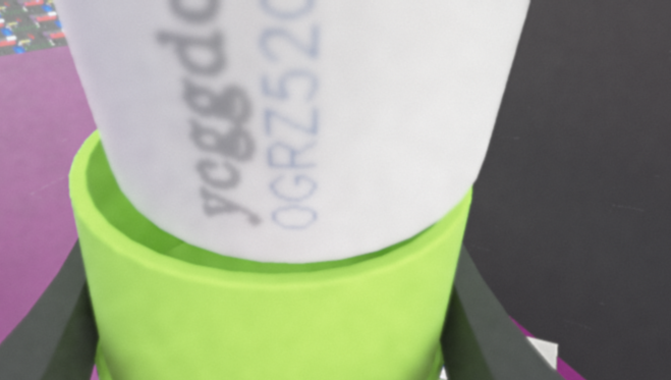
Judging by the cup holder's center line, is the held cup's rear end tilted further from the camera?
no
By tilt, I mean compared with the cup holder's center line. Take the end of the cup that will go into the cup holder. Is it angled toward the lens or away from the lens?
Away from the lens
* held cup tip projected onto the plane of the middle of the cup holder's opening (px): x=294, y=174
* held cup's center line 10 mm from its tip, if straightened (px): x=298, y=44
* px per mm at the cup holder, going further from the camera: 3.6
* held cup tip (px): x=295, y=120
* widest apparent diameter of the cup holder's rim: 370 px
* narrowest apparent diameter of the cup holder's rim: 191 px
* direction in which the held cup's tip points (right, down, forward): [0.03, 0.66, 0.75]
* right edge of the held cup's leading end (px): x=482, y=116
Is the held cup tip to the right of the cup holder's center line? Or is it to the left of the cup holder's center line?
right
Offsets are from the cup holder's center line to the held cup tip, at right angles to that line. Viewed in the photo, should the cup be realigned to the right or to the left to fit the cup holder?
Left
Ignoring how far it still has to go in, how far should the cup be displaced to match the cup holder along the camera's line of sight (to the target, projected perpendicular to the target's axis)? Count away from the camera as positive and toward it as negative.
+4.3 mm
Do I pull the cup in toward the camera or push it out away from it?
Push it out away from the camera, 4.3 mm.
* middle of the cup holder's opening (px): x=272, y=157
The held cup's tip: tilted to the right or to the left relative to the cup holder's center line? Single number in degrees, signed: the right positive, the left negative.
2.9
